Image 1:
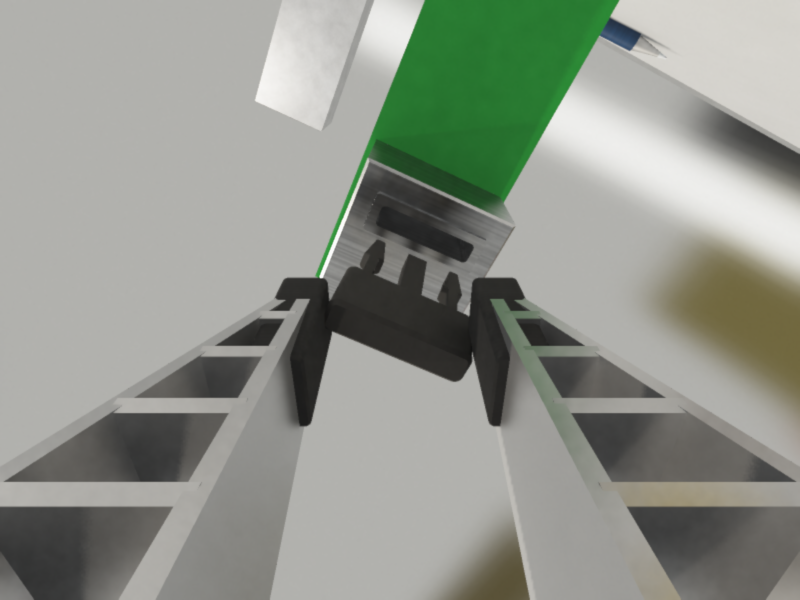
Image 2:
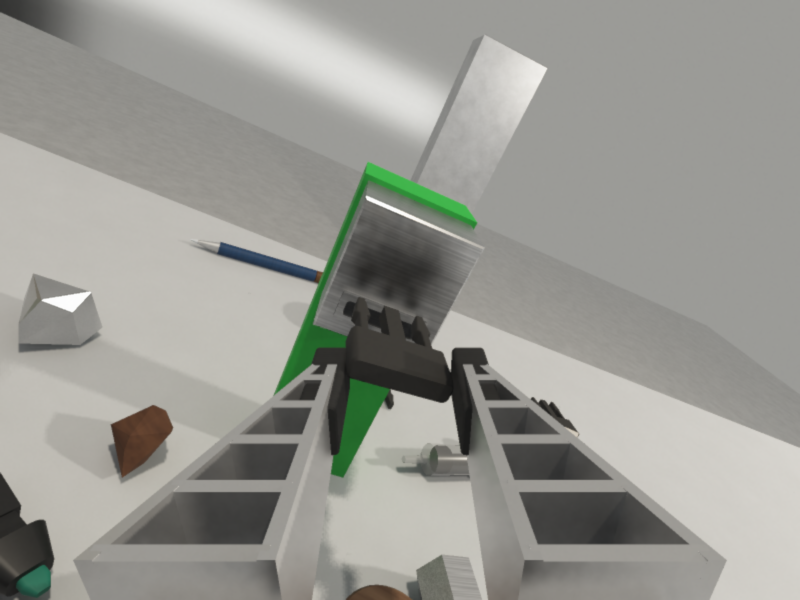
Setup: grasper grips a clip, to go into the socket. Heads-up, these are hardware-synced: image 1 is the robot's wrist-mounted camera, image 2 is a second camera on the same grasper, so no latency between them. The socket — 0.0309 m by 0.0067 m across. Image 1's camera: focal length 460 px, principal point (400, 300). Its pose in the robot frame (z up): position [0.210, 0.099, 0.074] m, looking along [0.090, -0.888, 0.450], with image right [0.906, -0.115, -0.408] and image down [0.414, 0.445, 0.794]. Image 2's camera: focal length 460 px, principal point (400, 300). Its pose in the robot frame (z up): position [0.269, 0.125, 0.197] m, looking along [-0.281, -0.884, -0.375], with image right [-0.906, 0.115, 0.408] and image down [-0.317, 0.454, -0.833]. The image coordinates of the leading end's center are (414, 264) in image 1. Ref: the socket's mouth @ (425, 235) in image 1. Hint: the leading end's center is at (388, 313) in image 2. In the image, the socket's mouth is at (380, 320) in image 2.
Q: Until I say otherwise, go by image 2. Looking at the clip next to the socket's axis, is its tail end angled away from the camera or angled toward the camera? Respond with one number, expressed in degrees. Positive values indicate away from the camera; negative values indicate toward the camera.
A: +1
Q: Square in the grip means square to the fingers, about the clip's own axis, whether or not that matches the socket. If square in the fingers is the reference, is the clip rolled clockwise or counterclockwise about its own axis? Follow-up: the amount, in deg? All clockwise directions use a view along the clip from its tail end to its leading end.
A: Clockwise, 23°
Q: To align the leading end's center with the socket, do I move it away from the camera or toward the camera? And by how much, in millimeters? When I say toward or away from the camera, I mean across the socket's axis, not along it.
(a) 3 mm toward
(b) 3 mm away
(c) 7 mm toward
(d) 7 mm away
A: d
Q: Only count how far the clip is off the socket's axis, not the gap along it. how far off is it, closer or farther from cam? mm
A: closer, 7 mm
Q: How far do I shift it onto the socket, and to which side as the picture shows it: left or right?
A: 3 mm to the left
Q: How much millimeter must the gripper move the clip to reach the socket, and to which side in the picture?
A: 3 mm to the left
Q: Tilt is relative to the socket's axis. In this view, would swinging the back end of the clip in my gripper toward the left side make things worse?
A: No
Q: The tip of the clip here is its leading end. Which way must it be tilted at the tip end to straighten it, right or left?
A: right
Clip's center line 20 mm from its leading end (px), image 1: (407, 294)
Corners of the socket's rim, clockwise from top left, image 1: (383, 204), (475, 245), (465, 264), (374, 224)
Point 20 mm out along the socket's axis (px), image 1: (426, 261)
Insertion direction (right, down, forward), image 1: [0.03, -0.48, 0.88]
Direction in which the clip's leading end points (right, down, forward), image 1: [0.11, -0.46, 0.88]
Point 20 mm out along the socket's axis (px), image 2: (380, 346)
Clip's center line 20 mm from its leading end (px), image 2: (394, 340)
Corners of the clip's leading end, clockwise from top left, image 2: (358, 296), (422, 317), (417, 328), (353, 308)
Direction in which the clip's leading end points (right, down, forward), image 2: [-0.11, -0.44, 0.89]
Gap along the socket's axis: 7 mm
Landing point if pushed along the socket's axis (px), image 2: (388, 305)
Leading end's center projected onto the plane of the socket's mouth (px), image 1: (414, 255)
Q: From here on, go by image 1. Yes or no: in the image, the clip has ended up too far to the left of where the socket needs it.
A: Yes
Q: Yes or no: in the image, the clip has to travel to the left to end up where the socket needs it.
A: No
